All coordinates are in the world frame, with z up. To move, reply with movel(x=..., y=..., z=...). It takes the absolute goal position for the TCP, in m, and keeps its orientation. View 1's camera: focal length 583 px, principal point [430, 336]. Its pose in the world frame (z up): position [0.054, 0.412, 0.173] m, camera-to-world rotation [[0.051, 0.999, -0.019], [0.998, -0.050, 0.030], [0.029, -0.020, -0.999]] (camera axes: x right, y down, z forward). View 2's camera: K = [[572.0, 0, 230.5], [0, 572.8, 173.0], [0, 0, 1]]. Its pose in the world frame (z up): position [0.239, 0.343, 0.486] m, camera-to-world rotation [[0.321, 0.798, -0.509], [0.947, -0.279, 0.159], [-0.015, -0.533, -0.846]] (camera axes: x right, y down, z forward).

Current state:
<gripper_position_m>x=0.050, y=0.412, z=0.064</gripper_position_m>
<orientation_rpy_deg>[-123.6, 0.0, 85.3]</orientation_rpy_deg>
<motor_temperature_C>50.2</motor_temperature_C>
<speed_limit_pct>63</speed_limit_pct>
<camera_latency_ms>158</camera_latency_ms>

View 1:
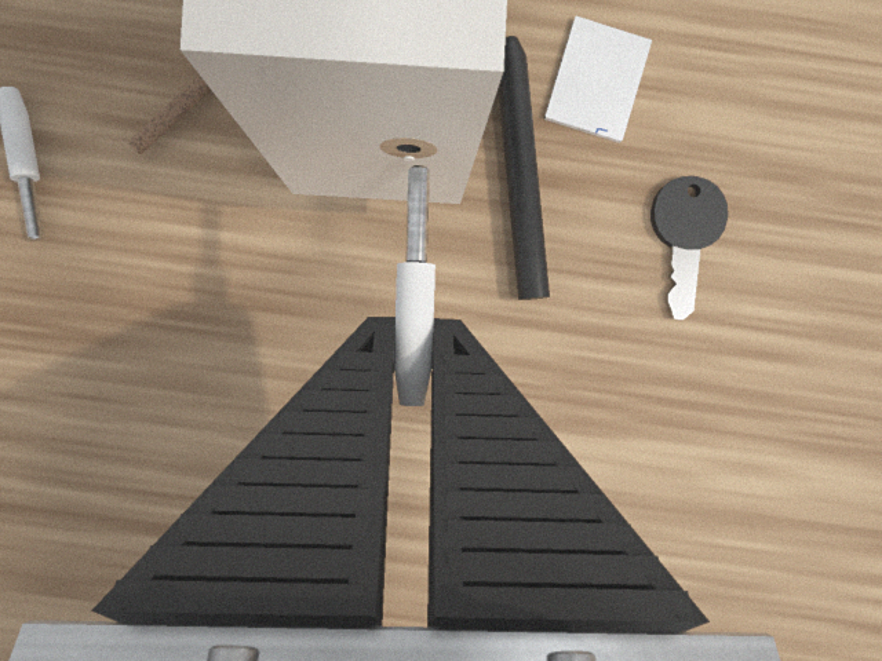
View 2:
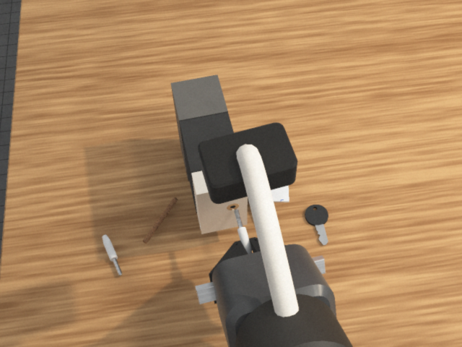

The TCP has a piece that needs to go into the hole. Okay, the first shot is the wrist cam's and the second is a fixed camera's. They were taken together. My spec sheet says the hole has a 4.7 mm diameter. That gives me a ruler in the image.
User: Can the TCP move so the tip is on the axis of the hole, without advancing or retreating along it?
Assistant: movel(x=0.050, y=0.410, z=0.065)
